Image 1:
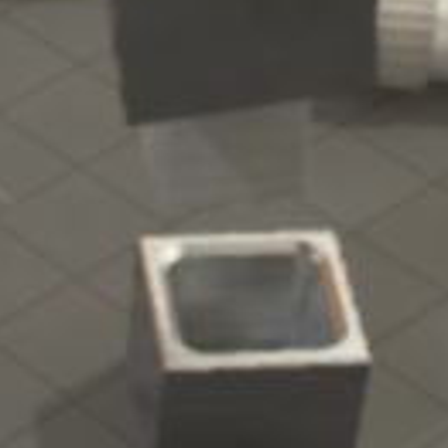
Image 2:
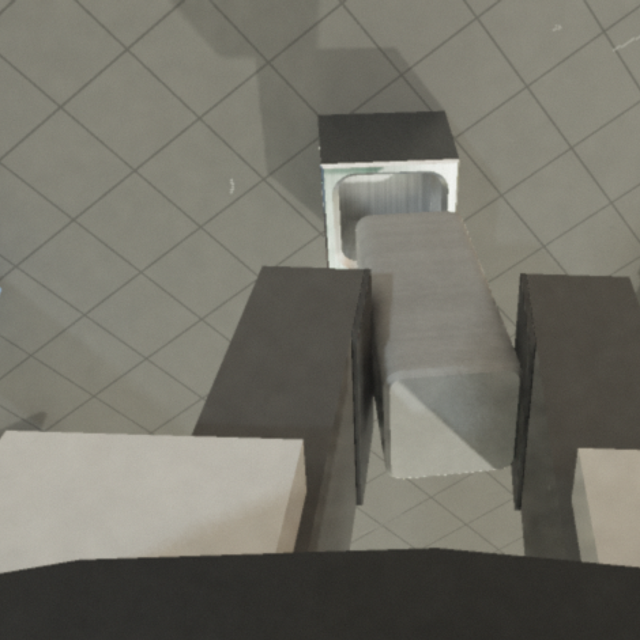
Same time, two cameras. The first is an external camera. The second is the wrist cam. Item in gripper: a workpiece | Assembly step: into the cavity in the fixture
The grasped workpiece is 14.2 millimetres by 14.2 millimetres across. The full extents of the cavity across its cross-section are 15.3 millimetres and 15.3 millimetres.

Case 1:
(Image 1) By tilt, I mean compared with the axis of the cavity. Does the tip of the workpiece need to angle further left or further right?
Further left
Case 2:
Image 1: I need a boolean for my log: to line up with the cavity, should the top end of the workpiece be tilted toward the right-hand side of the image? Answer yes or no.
yes
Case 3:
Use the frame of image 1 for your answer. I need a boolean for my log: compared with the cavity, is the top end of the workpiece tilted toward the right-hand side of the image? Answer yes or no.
no
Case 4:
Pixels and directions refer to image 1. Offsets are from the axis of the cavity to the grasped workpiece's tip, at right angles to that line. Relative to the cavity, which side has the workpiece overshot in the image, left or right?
Left
